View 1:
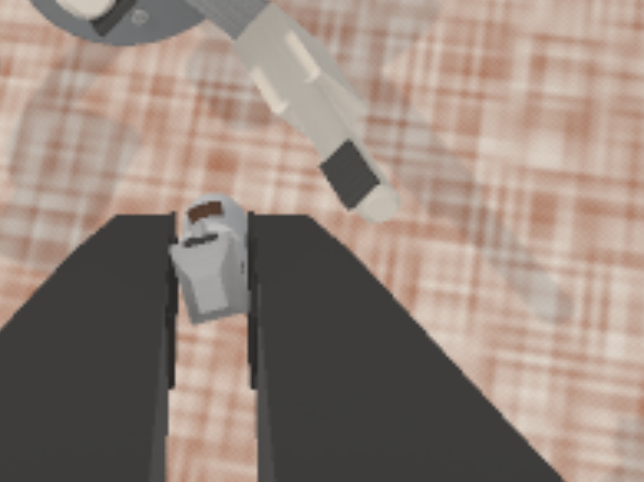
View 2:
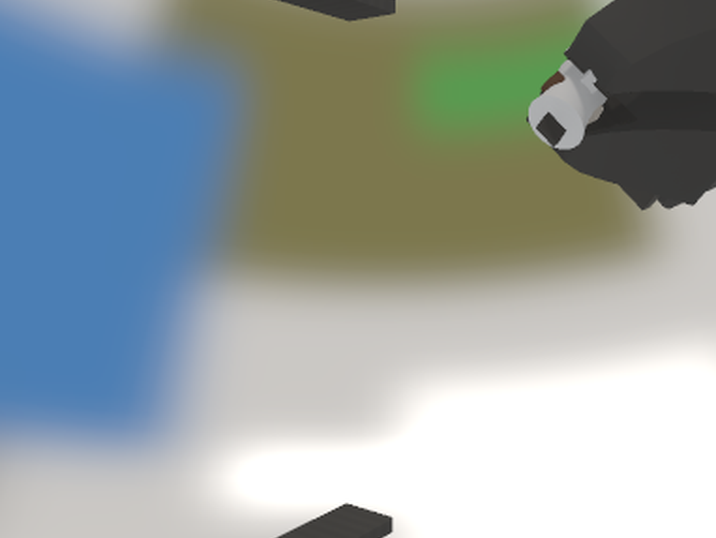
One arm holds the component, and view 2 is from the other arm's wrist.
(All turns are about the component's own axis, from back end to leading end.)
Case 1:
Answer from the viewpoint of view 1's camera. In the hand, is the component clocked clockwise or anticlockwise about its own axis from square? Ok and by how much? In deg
15.3° anticlockwise

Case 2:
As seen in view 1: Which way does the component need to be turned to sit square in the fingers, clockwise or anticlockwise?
clockwise

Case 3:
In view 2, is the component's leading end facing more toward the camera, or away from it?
toward

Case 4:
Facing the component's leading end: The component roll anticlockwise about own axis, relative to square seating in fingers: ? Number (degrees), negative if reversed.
-15.3

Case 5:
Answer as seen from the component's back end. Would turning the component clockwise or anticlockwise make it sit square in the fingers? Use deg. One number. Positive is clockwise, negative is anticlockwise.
15.3
